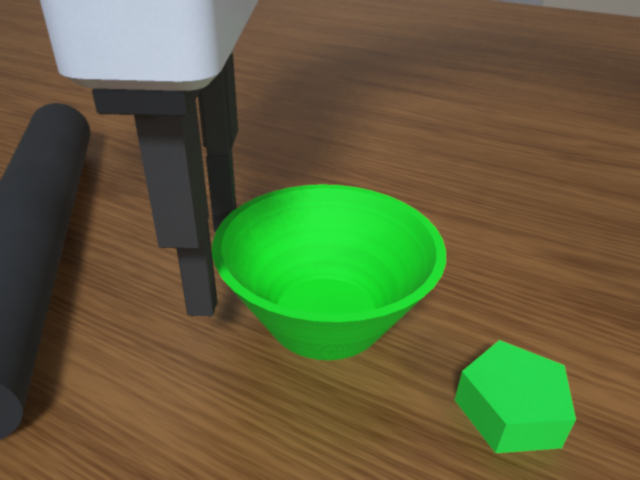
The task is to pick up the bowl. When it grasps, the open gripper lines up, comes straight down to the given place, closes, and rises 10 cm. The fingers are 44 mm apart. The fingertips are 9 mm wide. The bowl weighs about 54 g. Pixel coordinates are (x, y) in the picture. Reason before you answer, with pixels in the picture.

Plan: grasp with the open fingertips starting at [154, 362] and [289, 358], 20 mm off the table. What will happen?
Way in: a finger hits the bowl at [289, 308].
Answer: A finger hits the bowl on the way in.
